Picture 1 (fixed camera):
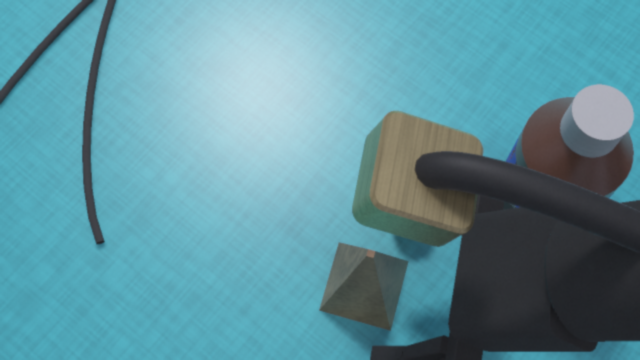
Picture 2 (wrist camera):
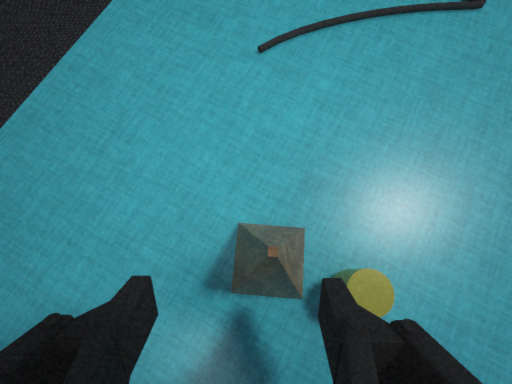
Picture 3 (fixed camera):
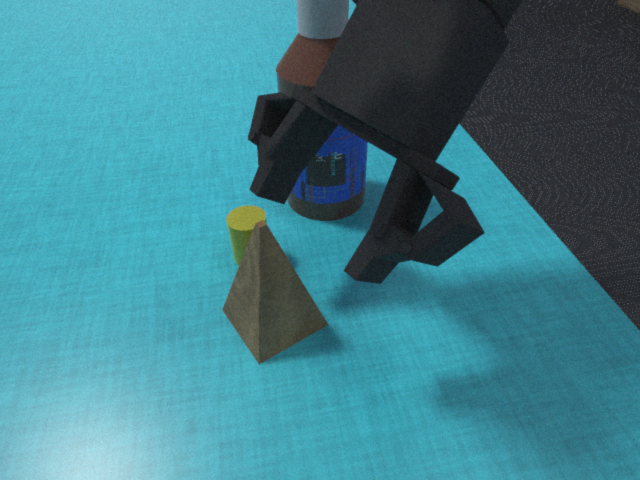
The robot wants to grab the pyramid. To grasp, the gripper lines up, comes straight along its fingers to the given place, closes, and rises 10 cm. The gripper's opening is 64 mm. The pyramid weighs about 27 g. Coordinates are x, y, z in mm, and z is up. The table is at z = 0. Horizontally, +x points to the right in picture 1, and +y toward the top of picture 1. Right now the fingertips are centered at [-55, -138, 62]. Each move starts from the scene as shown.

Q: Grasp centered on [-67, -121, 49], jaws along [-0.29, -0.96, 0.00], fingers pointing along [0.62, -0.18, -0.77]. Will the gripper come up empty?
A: No

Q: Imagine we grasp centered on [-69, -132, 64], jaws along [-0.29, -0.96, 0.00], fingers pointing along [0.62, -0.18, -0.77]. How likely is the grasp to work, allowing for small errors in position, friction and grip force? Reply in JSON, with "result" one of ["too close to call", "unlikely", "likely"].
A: {"result": "too close to call"}

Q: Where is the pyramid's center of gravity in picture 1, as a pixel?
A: [365, 277]

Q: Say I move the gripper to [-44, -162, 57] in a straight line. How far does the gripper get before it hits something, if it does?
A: All the way

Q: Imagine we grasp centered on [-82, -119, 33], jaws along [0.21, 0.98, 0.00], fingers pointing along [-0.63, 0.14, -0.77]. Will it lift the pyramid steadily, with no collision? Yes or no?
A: No

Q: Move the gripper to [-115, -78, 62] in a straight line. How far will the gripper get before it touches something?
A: All the way
